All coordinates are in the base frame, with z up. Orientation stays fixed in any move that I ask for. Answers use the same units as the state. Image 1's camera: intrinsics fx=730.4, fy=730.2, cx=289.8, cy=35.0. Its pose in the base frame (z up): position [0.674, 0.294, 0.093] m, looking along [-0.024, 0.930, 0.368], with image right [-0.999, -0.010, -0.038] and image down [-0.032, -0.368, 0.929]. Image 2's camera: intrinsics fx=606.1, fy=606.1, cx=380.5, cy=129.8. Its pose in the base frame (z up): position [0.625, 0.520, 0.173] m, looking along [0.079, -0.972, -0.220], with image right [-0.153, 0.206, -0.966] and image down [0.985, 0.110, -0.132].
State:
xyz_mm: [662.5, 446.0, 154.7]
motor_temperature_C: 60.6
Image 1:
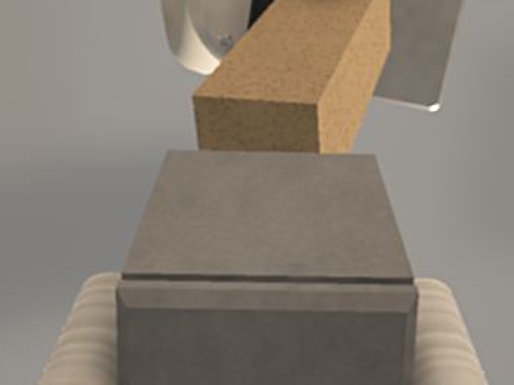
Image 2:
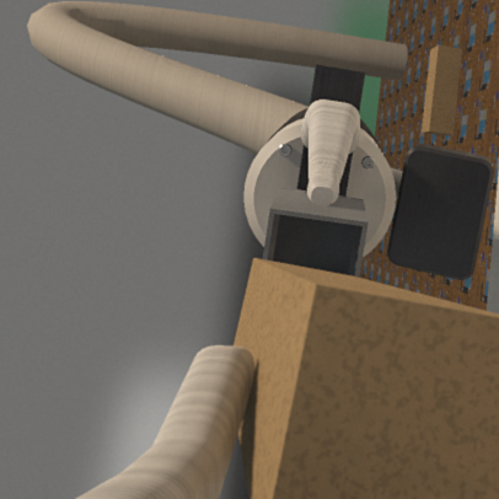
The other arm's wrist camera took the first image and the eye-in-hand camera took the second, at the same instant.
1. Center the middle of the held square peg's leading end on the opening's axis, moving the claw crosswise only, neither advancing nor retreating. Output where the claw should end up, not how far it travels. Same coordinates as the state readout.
[660.3, 446.3, 152.7]
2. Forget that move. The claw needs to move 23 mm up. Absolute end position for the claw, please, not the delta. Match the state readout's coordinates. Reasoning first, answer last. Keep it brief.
Now at [662.5, 446.0, 154.7]
Move by [0.0, 0.0, 23.0]
x: 662.5 + 0.0 = 662.5
y: 446.0 + 0.0 = 446.0
z: 154.7 + 23.0 = 177.7
So: [662.5, 446.0, 177.7]
